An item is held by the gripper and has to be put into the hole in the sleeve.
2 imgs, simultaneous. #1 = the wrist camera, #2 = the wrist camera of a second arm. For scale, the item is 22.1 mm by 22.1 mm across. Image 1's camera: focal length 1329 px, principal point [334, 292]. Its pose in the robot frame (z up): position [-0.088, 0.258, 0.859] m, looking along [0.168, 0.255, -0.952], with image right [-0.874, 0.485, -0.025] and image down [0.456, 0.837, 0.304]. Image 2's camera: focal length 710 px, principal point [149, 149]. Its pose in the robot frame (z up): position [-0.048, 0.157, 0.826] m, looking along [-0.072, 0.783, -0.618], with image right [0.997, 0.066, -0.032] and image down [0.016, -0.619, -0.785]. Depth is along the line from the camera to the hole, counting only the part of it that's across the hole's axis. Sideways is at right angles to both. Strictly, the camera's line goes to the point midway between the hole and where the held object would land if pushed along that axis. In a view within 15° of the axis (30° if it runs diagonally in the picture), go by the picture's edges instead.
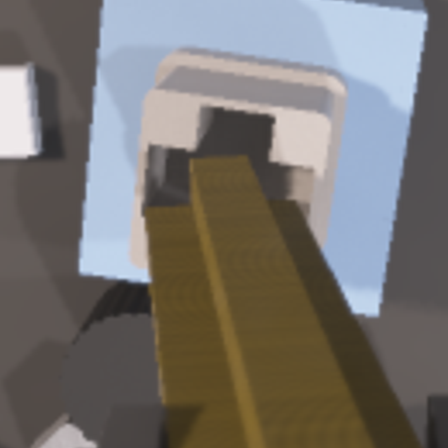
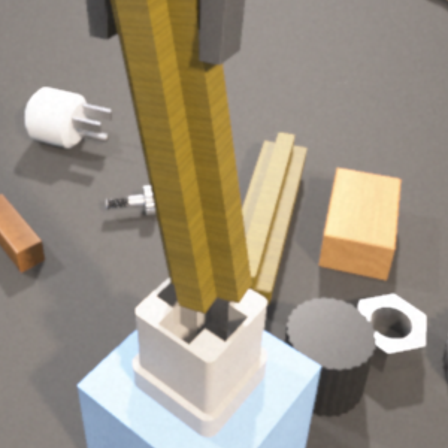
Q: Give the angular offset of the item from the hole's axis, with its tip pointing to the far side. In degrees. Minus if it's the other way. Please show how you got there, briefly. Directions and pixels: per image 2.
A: If it were straight, the item would be seen about 41° from end-on
It's seen about 48° from end-on
Its tail end leans 48 - 41 = 7° to the far side, so its tip points to the near side
Answer: -7

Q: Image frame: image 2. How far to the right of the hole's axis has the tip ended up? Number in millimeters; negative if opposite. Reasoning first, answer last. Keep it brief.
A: Tip at [210, 285], hole at [201, 306]
Gap along the axis ≈ 4.8 mm
Pushed straight in, it lands at [210, 296]
Its miss has a component of 9.1 px right
Scale that way ≈ 3.51 px/mm
Offset = 9.1 / 3.51 = 2.6 mm
Answer: 2.6

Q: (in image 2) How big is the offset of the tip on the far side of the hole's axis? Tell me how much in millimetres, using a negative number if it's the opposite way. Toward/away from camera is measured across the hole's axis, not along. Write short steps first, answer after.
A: Image 2: tip at [210, 285], hole at [201, 306]
Image 1: tip at [221, 229], hole at [227, 192]
Let g be the gap along the axis, d the offset away from image 2's camera, and s the offset to the right in image 2
s ≈ 2.6 mm
In image 2 it looks 5.9 mm out along the axis: 0.63 g + 0.77 d - 0.01 s = 5.9
In image 1 it looks 1.3 mm across the axis (right is positive): 0.79 d - 0.61 s = 1.3
Solving: g = 4.9 mm, d = 3.7 mm
Answer: 3.7

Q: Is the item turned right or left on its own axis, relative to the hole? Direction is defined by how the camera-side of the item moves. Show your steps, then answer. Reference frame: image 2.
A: Across its tip, its midline runs from [179, 276] to [244, 295]
Matched to the hole, that would run from [182, 272] to [241, 299]
So it's rolled about 9° right
Answer: Right

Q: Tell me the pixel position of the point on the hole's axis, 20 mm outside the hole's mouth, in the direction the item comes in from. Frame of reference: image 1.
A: [212, 226]

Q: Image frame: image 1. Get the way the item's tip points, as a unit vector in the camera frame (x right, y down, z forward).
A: [-0.16, -0.33, 0.93]

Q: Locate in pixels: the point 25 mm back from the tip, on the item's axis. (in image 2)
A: [198, 214]

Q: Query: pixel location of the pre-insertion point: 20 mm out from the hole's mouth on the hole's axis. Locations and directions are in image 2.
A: [202, 257]

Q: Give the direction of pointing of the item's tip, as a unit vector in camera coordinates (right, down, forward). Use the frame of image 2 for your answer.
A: [0.17, 0.85, 0.51]

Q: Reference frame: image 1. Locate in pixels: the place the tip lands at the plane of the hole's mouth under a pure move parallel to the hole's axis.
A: [224, 221]

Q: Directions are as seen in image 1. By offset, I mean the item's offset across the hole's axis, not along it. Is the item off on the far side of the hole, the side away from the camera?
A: Yes
